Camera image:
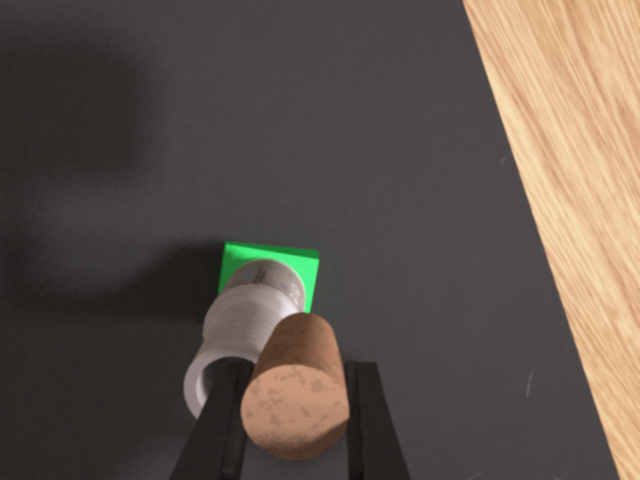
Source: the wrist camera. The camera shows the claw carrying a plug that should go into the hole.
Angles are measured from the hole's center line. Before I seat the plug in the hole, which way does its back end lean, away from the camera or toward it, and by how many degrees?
Away from the camera, by 2 degrees.

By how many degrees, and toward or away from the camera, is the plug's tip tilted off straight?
2 degrees, toward the camera.

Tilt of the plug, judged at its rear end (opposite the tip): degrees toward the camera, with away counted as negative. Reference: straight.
-2°

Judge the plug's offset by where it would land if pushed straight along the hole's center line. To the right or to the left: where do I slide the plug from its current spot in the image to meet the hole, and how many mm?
To the left, 14.3 mm

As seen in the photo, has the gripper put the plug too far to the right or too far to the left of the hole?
It has put it too far to the right.

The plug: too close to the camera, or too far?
Too close
